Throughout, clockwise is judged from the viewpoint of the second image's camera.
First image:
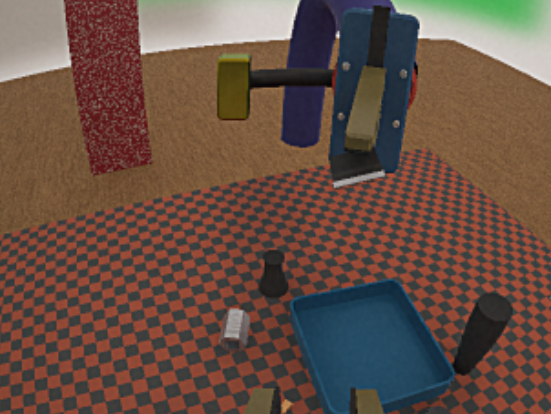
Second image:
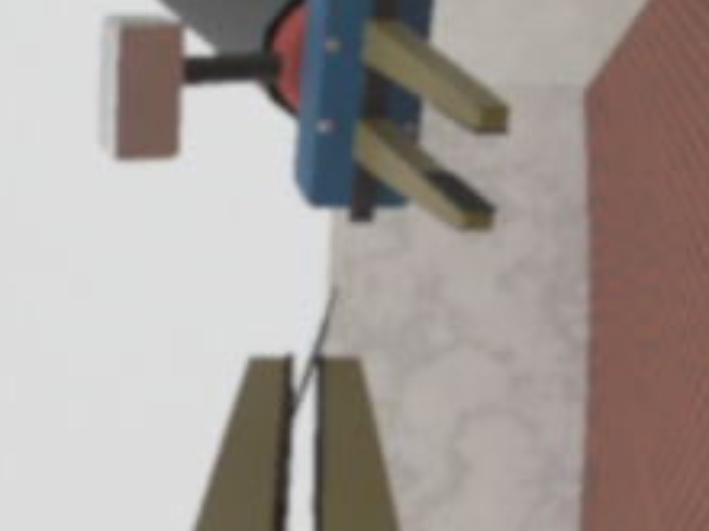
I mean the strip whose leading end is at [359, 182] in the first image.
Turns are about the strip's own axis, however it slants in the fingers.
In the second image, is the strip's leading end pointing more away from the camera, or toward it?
away
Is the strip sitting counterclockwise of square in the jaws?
no
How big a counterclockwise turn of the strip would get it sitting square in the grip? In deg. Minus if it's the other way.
18
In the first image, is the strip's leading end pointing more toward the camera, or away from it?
toward
